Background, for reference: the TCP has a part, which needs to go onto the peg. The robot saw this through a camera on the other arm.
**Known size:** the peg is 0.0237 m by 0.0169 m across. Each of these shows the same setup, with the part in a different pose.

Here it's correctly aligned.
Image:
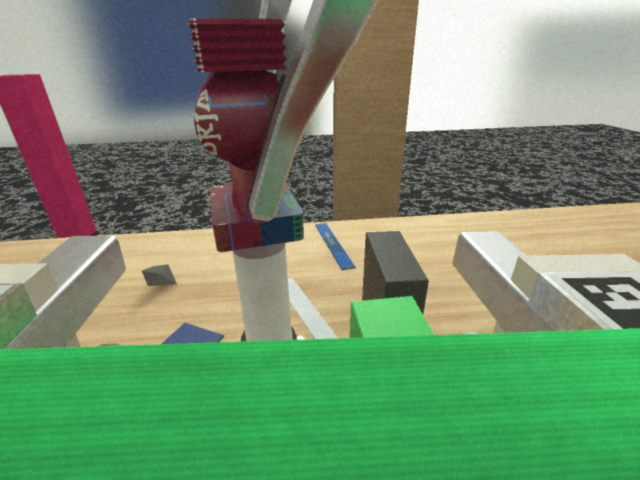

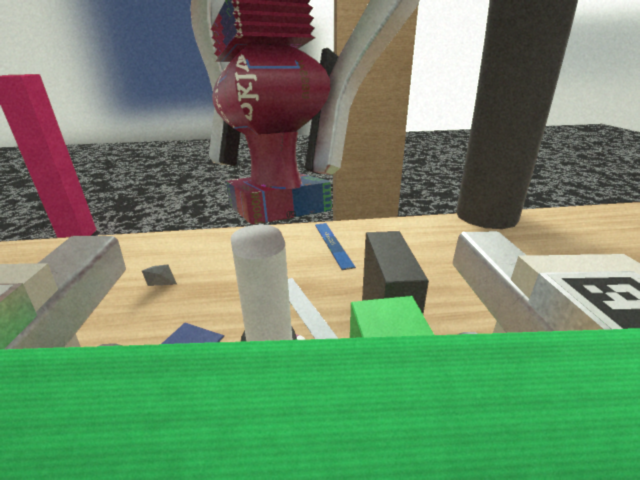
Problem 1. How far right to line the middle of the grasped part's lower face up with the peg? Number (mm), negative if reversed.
-7.2

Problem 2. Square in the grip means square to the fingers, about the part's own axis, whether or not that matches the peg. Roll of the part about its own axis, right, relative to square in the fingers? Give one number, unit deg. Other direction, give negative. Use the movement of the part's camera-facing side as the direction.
-30

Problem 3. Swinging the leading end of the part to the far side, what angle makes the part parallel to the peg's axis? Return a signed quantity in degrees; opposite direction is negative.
11

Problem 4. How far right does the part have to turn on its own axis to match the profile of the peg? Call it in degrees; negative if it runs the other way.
-9

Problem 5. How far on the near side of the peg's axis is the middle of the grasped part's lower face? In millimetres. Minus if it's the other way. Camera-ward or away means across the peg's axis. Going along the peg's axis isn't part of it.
-0.7

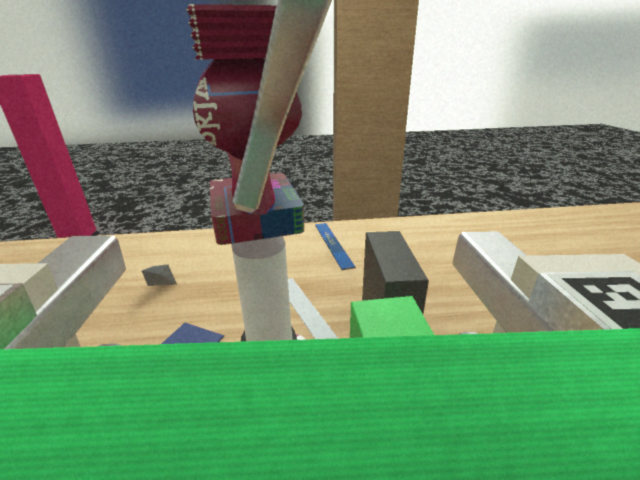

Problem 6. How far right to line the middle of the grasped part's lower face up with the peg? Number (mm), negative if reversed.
-0.2

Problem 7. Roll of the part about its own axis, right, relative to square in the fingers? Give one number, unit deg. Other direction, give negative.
9

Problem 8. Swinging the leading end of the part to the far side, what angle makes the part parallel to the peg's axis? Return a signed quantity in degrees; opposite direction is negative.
0

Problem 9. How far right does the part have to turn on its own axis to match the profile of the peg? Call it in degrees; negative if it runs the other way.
0

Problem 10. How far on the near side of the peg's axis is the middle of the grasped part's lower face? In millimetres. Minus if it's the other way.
0.2

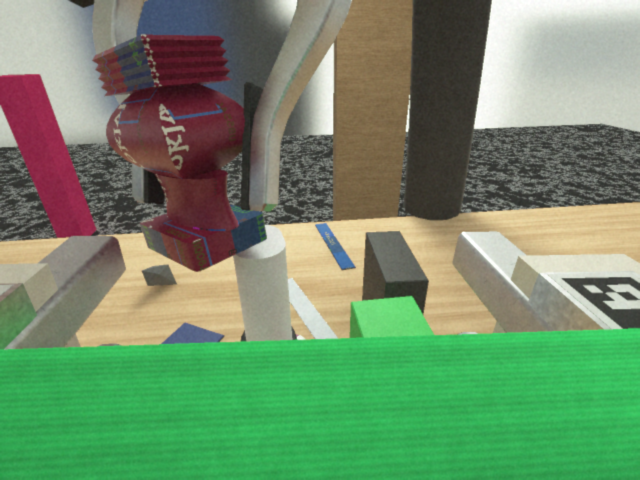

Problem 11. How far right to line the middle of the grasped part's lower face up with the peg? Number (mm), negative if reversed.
15.6

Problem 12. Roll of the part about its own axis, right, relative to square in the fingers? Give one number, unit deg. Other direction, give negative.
-15

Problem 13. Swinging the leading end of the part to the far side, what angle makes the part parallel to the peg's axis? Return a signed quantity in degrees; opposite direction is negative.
6

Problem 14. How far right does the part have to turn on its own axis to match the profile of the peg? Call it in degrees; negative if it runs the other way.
-32

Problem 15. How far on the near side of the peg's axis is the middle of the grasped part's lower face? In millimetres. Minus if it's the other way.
0.8

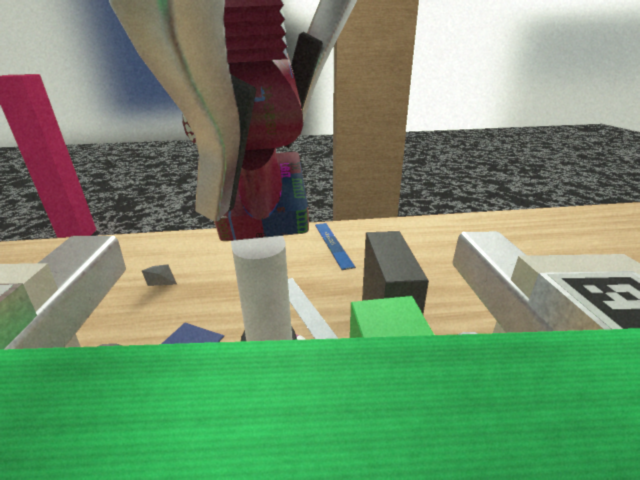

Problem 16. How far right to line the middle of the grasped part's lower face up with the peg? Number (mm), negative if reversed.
-3.2

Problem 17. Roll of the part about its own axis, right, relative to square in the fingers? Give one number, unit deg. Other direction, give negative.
29

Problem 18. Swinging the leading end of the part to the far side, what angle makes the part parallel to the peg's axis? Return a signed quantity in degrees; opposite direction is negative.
-14

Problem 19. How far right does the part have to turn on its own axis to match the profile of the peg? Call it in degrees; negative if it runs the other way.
9

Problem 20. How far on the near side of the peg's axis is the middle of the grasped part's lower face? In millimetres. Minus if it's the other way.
1.4

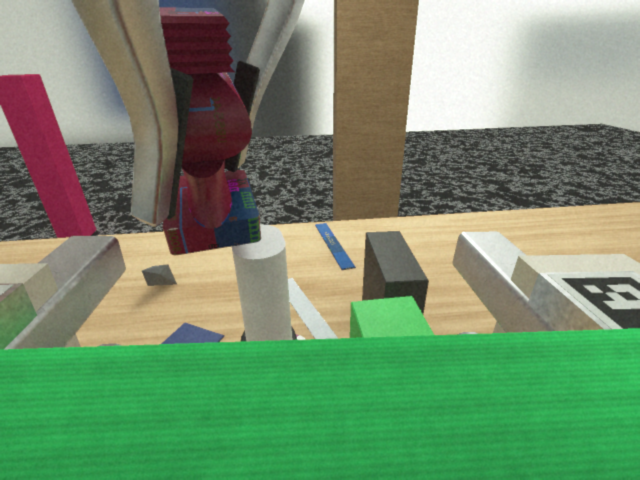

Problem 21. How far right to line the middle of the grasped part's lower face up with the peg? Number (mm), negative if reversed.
12.5

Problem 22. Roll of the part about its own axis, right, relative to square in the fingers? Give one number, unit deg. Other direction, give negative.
30

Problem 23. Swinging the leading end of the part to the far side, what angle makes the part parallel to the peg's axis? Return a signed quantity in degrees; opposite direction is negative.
-8

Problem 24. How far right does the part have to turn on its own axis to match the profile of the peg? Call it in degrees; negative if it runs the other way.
-2

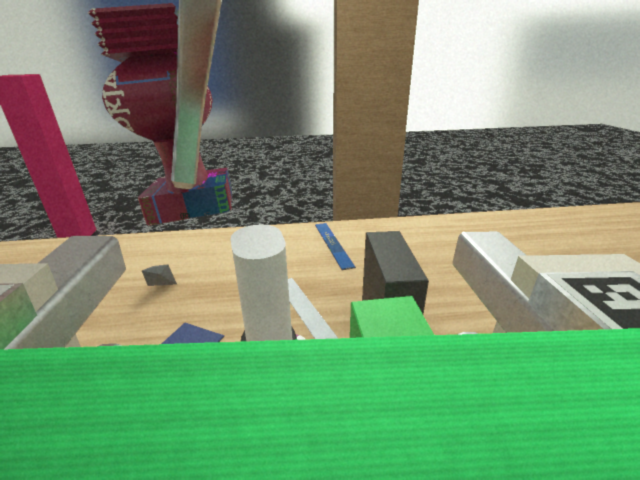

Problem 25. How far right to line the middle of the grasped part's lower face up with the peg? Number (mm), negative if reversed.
18.1

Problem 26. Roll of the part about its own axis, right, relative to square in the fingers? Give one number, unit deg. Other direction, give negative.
-6

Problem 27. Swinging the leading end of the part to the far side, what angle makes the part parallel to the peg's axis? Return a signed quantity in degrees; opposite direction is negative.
7

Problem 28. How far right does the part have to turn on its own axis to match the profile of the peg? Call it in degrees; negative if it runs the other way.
3

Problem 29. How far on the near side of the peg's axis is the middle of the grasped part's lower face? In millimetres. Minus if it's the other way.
-15.1
